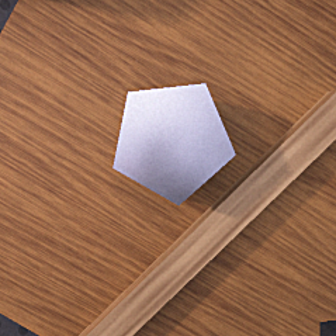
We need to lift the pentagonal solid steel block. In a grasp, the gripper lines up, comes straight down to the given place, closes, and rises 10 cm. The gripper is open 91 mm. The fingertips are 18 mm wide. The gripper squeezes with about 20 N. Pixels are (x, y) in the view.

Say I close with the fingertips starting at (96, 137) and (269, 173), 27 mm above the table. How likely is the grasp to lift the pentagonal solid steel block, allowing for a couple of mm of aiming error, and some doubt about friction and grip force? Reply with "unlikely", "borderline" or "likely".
likely
